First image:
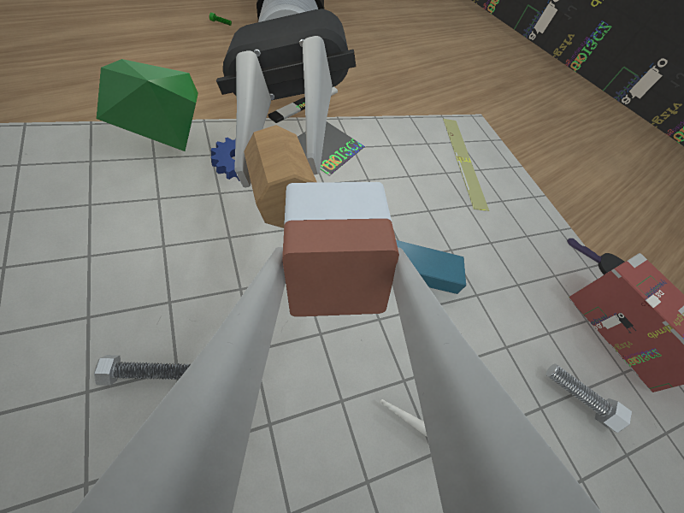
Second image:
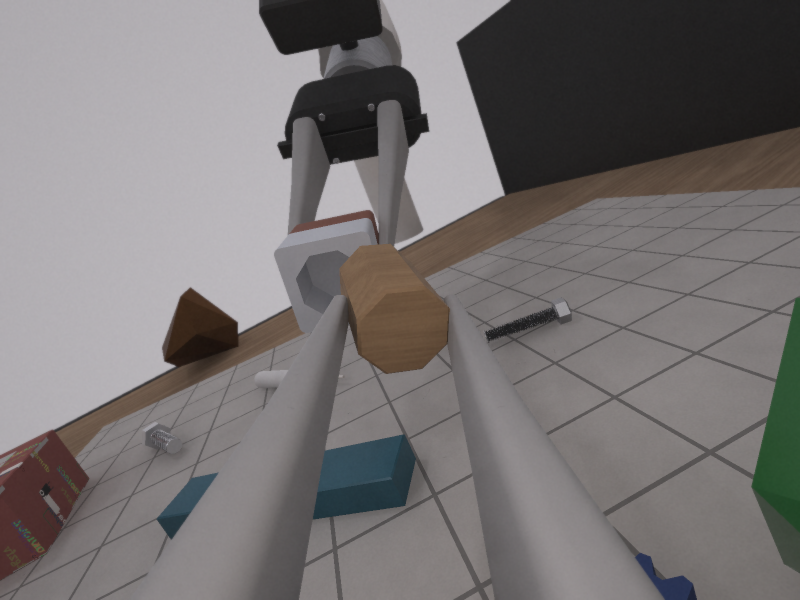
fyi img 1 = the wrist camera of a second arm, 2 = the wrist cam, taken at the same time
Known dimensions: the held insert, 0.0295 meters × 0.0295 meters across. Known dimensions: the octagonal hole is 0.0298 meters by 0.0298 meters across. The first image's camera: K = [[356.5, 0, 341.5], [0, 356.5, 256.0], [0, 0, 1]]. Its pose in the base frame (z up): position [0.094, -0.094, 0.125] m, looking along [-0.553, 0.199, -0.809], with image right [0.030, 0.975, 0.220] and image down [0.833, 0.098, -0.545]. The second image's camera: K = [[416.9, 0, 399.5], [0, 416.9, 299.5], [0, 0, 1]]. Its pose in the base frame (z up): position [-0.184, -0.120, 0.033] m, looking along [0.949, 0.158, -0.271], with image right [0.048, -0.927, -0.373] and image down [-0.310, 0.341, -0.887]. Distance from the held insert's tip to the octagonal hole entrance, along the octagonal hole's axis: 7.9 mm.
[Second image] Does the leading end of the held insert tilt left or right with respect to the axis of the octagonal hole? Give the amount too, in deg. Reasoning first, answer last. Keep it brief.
Leading end at x=375, y=278
30 mm back along its center line: x=392, y=308
If it were straight, that would be at x=372, y=311
The difference has a component of 18.8 px right
At about 2.87 px/mm, that's 18.8 / 2.87 = 6.6 mm
Its back end leans asin(6.6 / 30) = 13° that way, so its leading end points left
Answer: 13° left
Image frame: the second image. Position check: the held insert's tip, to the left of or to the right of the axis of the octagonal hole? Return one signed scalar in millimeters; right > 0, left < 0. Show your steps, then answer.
Leading end at x=375, y=278, octagonal hole at x=333, y=285
Gap along the axis ≈ 7.9 mm
Pushed straight in, it lands at x=376, y=271
Its miss has a component of 39.5 px right
Scale that way ≈ 2.33 px/mm
Offset = 39.5 / 2.33 = 17.0 mm
Answer: 17.0
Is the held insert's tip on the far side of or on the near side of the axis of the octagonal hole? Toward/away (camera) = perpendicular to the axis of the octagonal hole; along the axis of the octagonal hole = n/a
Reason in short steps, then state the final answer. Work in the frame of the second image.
The second image: leading end at x=375, y=278, octagonal hole at x=333, y=285
The first image: leading end at x=291, y=204, octagonal hole at x=334, y=218
Let g be the gap along the axis, d the offset away from the second image's camera, and s the offset to the right in the second image
s ≈ 16.9 mm
In the second image it looks -8.1 mm out along the axis: 0.41 g + 0.9 d - 0.1 s = -8.1
In the first image it looks 8.0 mm out along the axis: 0.68 g - 0.68 d - 0.27 s = 8.0
Solving: g = 7.8 mm, d = -10.7 mm
Answer: near side
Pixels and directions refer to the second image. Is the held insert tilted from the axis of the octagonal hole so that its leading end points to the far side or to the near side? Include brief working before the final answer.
Leading end at x=375, y=278
30 mm back along its center line: x=392, y=308
If it were straight, that would be at x=372, y=311
The difference has a component of 6.0 px to the near side
At about 2.59 px/mm, that's 6.0 / 2.59 = 2.3 mm
Its back end leans asin(2.3 / 30) = 4° that way, so its leading end points to the far side
Answer: far side
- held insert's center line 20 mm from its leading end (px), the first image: x=283, y=180
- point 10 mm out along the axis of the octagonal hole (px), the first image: x=333, y=204
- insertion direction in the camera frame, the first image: [0.07, 0.75, -0.66]
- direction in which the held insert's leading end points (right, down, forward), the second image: [-0.24, -0.39, 0.89]
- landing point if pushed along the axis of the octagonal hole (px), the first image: x=290, y=216
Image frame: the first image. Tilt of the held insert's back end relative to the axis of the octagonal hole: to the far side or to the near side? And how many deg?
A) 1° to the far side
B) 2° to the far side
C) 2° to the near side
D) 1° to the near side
B
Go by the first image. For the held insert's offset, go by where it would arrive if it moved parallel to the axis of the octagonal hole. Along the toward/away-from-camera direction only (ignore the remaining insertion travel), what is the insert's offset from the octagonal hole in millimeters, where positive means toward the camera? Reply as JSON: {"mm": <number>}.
{"mm": 1.8}
